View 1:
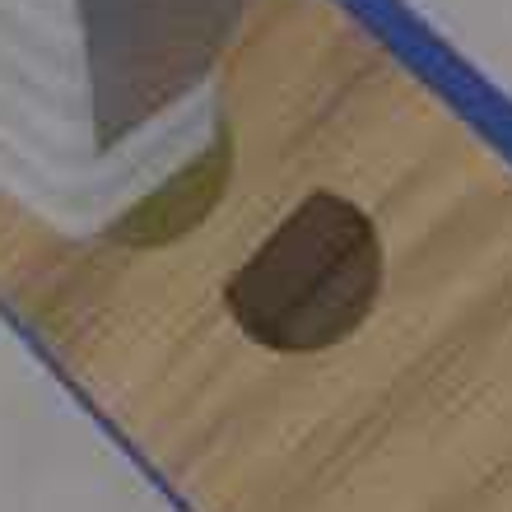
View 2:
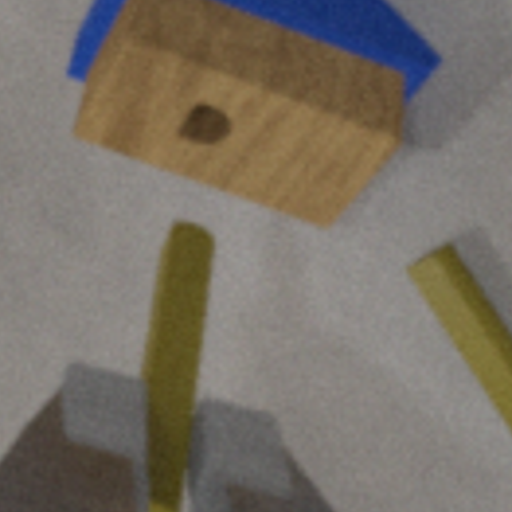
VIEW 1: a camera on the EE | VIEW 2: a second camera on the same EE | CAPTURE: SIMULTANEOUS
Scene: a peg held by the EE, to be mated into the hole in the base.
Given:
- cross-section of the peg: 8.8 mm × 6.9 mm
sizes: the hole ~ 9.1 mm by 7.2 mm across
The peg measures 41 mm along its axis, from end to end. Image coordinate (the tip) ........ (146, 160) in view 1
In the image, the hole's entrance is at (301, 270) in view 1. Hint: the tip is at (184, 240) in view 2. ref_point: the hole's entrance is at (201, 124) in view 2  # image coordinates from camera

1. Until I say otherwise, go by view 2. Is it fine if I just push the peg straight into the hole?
No. Twist the peg 7 degrees clockwise, as seen from its tail end. Then slide it straight in.
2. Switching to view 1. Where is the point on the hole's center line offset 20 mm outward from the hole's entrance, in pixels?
(164, 172)
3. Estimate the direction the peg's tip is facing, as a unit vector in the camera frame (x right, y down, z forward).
[0.45, 0.32, 0.84]
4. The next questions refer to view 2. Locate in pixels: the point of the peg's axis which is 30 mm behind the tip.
(155, 432)
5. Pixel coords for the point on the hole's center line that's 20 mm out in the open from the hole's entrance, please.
(186, 228)
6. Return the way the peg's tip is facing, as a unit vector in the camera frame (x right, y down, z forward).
[0.16, -0.70, 0.70]
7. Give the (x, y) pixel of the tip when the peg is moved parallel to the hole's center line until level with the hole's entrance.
(201, 124)
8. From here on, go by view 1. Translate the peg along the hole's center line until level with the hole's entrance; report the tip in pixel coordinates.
(299, 270)
